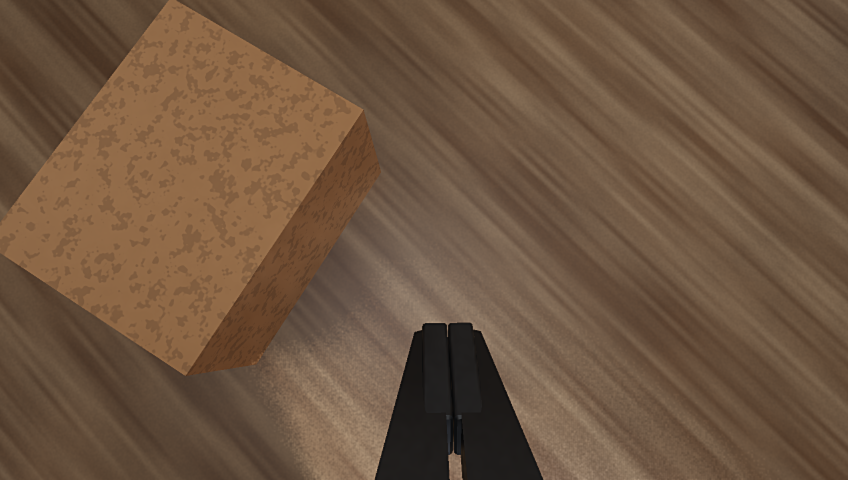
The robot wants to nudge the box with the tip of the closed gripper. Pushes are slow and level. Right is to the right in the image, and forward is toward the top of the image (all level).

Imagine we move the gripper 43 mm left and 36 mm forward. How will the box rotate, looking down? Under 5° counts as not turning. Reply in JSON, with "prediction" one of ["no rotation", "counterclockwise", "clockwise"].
{"prediction": "counterclockwise"}

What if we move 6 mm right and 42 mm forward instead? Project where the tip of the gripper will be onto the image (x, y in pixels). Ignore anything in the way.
(471, 158)

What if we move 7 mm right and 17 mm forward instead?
(477, 263)

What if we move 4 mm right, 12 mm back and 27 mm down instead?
(458, 382)

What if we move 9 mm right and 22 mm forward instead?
(485, 243)

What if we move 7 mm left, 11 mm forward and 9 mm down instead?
(418, 294)
